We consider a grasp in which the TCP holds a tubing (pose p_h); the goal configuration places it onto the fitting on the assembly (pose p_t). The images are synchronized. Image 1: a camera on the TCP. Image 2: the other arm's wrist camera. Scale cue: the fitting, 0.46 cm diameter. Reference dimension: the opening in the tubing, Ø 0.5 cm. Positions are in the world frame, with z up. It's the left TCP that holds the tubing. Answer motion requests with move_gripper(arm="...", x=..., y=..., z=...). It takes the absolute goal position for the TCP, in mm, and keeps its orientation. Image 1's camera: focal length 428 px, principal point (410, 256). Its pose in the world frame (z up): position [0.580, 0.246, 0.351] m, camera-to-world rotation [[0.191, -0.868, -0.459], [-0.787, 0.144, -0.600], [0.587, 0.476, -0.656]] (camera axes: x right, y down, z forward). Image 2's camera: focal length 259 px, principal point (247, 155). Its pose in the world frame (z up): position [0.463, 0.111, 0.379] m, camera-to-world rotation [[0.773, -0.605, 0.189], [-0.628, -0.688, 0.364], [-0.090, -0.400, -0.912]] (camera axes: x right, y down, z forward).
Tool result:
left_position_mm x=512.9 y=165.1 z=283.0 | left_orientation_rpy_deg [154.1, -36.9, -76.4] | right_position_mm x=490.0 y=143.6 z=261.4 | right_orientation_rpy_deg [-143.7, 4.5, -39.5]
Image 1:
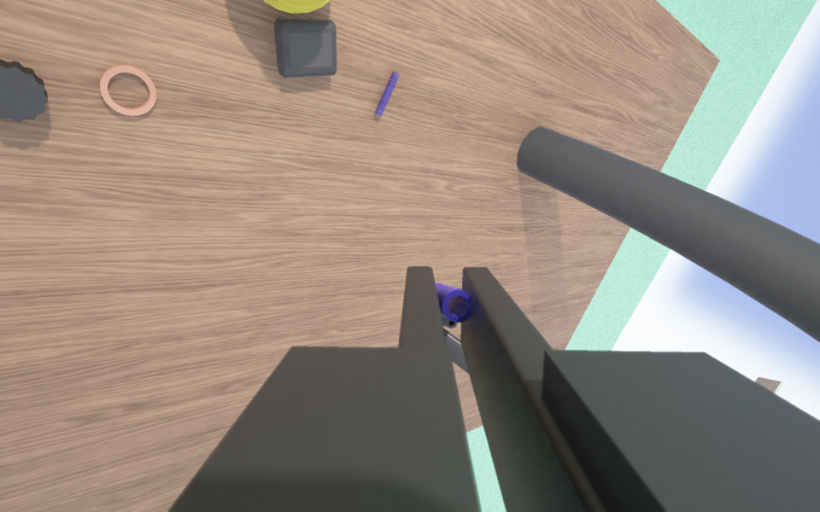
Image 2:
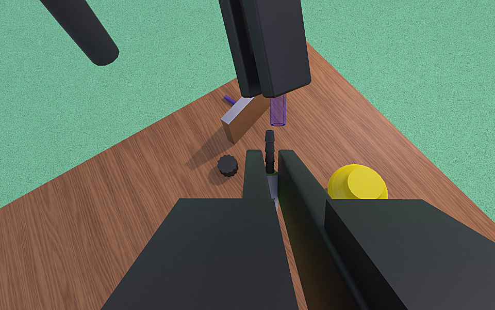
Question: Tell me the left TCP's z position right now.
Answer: 283.0 mm
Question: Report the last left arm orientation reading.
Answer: [154.1, -36.9, -76.4]
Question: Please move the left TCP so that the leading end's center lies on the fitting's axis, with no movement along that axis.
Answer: move_gripper(arm="left", x=505.6, y=162.6, z=290.4)
